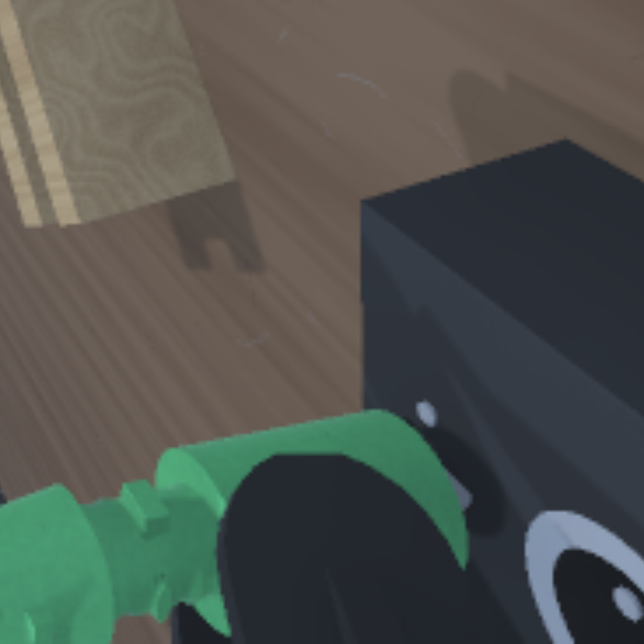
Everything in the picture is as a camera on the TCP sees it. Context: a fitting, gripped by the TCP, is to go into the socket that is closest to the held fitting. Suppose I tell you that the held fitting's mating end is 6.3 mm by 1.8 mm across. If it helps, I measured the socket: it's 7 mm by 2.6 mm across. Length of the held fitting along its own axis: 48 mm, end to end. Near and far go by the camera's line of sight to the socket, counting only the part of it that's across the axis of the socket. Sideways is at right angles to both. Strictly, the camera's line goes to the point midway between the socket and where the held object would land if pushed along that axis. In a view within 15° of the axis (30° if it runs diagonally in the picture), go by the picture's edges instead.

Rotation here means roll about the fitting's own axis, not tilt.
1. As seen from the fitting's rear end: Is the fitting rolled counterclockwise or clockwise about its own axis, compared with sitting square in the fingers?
counterclockwise
